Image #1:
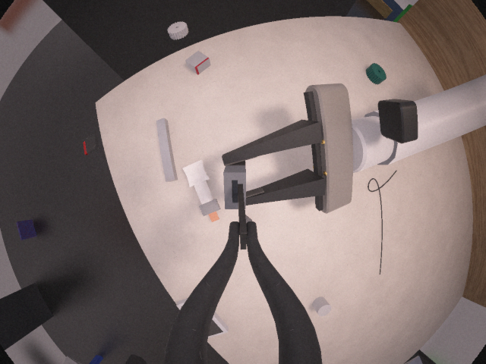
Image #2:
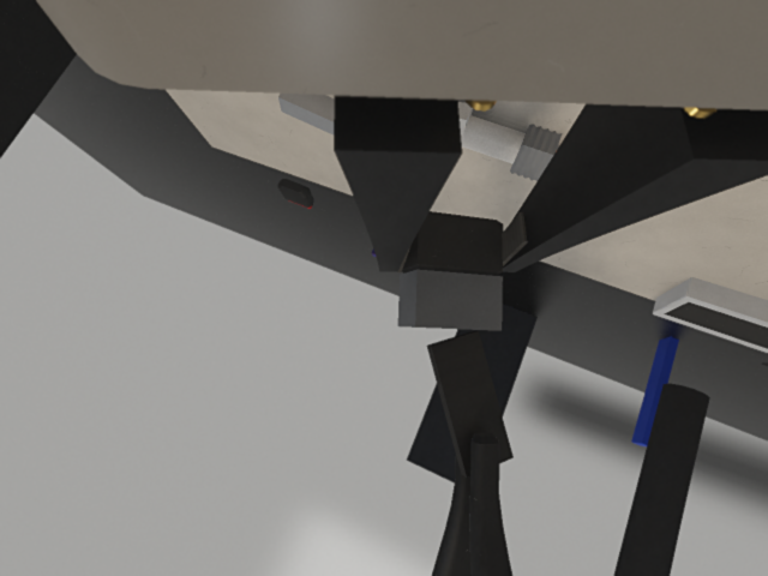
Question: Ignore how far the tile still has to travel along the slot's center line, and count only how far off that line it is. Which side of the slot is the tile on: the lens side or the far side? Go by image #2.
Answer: the lens side
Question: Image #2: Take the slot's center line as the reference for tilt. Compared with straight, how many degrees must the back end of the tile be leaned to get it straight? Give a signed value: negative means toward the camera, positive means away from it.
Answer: -5°
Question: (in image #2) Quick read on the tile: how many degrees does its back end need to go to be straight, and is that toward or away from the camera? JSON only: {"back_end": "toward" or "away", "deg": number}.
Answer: {"back_end": "toward", "deg": 5}
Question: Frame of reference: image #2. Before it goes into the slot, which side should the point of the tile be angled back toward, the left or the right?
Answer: It should be angled back toward the right.
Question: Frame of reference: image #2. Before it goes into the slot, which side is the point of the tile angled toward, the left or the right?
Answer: It's angled toward the left.
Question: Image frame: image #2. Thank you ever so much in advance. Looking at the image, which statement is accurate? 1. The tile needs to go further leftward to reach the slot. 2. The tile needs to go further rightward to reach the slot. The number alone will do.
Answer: 1
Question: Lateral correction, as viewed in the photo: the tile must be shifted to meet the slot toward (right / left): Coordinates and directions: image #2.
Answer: Left
